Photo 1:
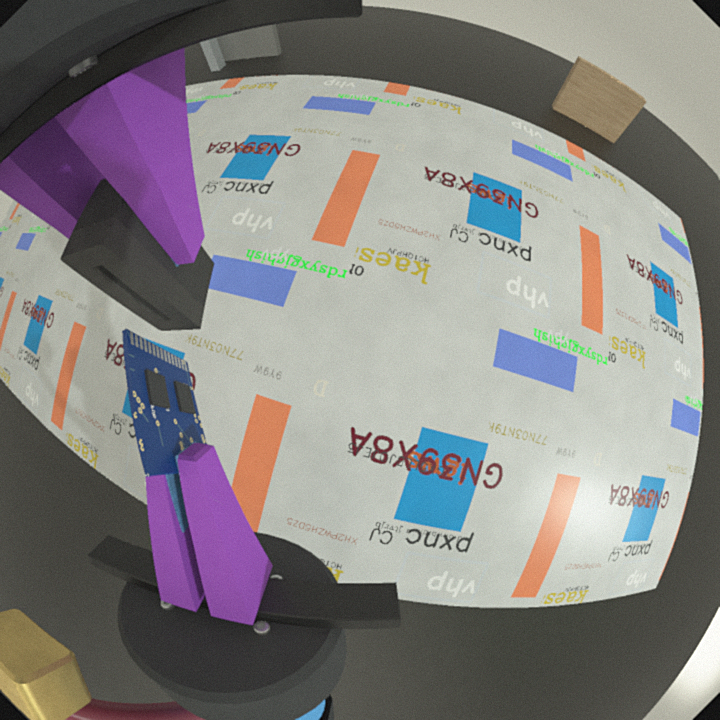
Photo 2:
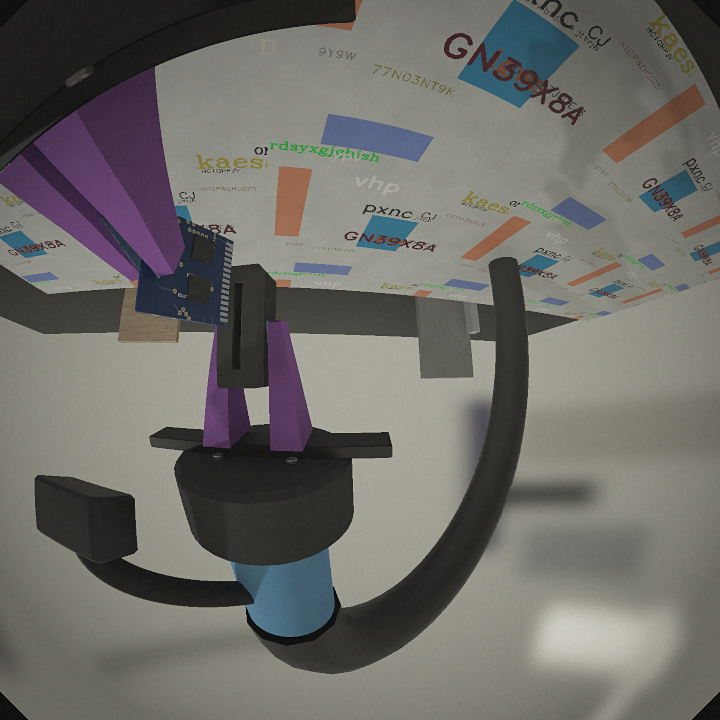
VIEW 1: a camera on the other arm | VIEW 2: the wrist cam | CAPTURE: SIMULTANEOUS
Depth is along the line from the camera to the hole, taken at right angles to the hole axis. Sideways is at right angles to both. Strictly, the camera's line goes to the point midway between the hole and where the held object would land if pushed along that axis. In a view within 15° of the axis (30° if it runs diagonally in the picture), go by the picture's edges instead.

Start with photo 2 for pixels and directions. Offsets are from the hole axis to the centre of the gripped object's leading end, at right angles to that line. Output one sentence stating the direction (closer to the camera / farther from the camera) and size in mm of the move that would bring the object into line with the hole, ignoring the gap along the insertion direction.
Move it 7 mm closer to the camera.

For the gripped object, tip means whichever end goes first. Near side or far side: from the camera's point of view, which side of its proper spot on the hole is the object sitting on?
Far side

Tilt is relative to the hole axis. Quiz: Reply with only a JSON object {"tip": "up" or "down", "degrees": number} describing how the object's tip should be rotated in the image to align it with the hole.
{"tip": "down", "degrees": 10}

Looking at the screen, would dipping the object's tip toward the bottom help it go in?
Yes

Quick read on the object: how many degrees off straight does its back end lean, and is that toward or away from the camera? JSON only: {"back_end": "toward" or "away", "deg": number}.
{"back_end": "away", "deg": 19}

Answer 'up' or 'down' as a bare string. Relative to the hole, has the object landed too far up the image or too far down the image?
up
